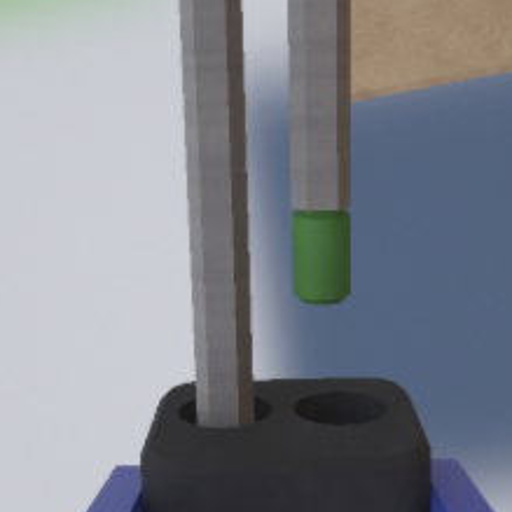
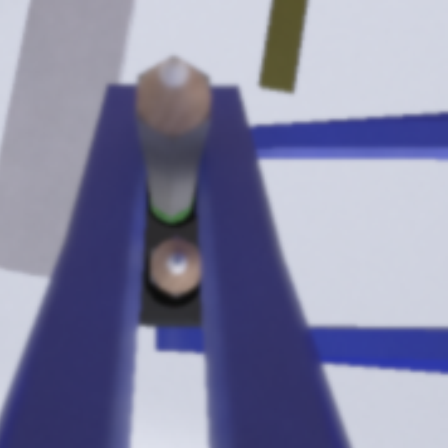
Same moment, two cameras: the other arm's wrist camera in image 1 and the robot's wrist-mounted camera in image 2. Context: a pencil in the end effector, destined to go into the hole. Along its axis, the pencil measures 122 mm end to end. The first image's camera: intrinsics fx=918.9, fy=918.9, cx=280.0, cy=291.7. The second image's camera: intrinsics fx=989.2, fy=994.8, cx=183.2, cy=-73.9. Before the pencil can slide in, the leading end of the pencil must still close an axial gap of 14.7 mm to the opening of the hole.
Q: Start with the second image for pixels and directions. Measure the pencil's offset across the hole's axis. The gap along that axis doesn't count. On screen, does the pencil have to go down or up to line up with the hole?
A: Up

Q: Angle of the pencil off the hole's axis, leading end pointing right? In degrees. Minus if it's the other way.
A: +0.1

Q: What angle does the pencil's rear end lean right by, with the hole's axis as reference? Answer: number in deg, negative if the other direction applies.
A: -0.1

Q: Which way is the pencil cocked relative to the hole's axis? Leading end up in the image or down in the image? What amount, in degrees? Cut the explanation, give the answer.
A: 0.0°
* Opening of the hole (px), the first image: (340, 407)
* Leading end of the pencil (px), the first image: (321, 299)
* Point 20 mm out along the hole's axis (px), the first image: (339, 260)
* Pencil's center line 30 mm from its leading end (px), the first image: (319, 63)
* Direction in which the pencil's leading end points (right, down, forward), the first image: [0.02, 0.97, 0.23]
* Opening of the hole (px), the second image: (174, 195)
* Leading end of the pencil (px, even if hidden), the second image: (171, 200)
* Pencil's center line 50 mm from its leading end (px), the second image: (172, 170)
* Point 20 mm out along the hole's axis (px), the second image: (175, 186)
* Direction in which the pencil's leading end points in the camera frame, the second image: [-0.01, 0.35, 0.94]
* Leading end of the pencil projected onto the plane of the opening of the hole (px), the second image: (171, 207)
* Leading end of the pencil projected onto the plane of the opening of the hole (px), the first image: (323, 406)
